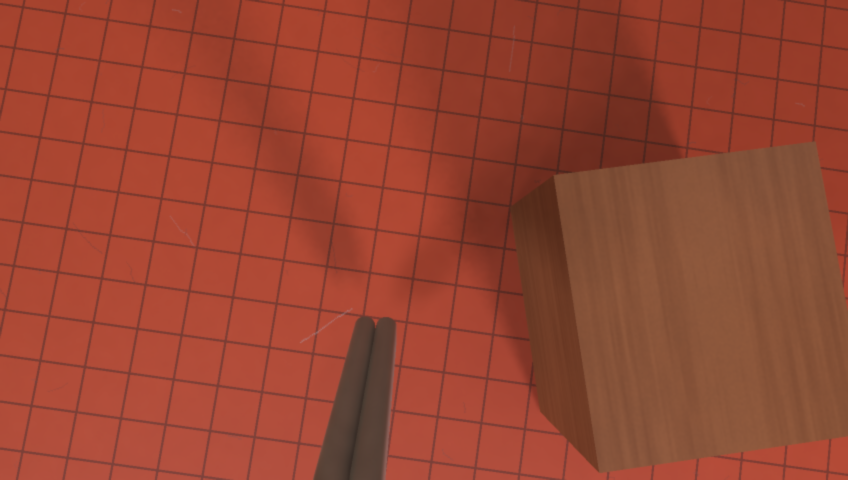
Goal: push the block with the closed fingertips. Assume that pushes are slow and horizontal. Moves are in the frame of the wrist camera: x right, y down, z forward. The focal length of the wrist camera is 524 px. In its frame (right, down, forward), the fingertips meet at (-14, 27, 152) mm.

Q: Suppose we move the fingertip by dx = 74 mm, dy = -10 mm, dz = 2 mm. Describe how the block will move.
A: It slides along with almost no turn.
